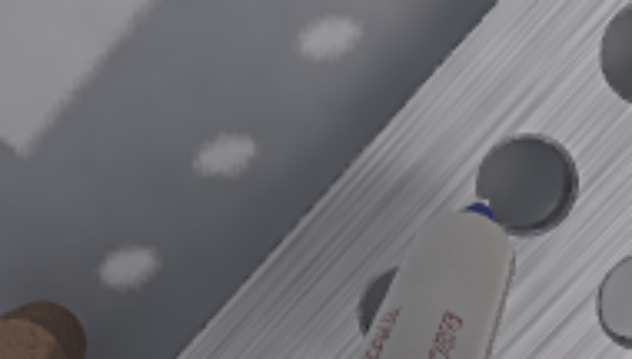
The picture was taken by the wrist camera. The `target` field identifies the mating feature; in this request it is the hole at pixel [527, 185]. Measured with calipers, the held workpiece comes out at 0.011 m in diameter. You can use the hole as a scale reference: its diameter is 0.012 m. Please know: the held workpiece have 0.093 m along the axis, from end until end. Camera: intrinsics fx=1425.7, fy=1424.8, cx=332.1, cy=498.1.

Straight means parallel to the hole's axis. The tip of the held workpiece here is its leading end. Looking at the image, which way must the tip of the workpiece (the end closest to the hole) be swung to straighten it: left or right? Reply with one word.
left
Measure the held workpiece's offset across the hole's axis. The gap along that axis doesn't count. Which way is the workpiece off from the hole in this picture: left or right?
left
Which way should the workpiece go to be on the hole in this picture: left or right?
right
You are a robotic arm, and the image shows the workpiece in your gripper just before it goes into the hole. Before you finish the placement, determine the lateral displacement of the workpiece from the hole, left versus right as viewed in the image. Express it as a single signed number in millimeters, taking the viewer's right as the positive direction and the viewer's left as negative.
-8 mm
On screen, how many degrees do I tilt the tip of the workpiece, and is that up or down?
12°, down
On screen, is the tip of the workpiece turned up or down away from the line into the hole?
up
